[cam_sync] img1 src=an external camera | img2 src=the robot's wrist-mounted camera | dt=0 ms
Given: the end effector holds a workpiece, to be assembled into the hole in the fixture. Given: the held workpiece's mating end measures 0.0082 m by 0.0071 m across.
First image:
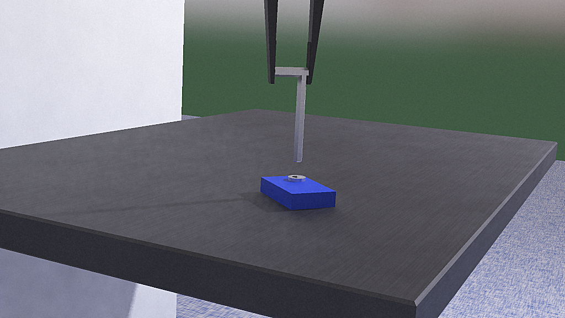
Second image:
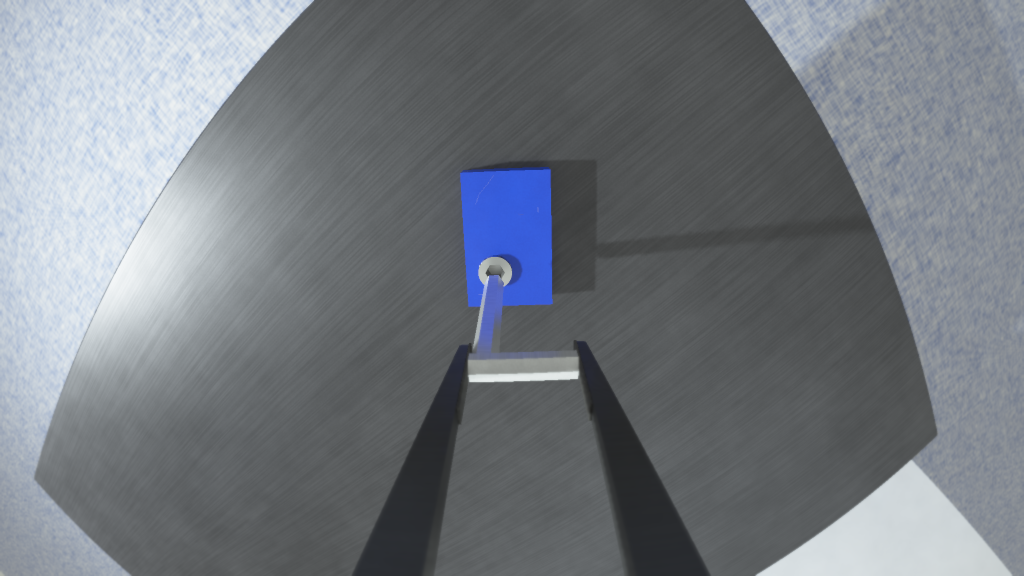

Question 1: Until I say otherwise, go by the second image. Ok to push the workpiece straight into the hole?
Yes. It's lined up and straight, so slide it straight in.
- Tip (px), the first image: x=297, y=161
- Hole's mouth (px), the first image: x=296, y=176
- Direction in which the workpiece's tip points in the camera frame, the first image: [-0.05, 0.98, 0.18]
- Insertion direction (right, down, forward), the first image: [-0.05, 0.98, 0.18]
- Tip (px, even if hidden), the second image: x=494, y=282
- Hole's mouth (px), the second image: x=495, y=272
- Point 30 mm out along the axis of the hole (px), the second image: x=492, y=295
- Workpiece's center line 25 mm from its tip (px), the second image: x=491, y=303
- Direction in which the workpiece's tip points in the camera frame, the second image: [0.01, -0.33, 0.94]
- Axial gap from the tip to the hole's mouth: 14 mm
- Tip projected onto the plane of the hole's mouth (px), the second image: x=495, y=273
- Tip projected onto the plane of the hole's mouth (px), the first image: x=296, y=176
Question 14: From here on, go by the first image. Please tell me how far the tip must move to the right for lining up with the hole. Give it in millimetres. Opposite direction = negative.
0
